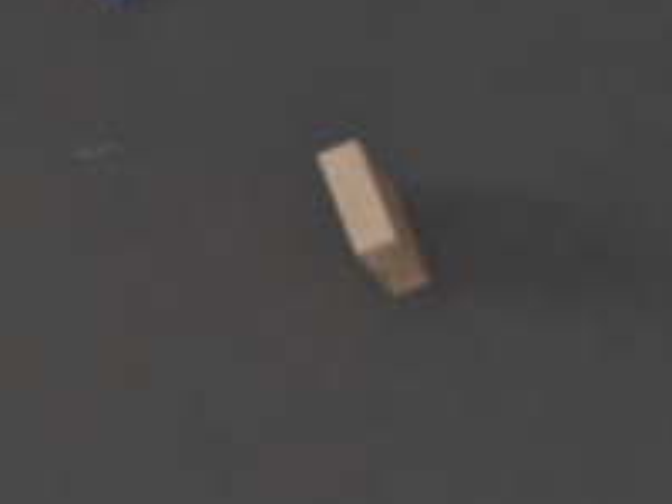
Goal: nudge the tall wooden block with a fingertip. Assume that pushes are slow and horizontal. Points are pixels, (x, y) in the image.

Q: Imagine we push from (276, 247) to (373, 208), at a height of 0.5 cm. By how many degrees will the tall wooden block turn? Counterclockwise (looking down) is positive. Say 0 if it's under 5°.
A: -37
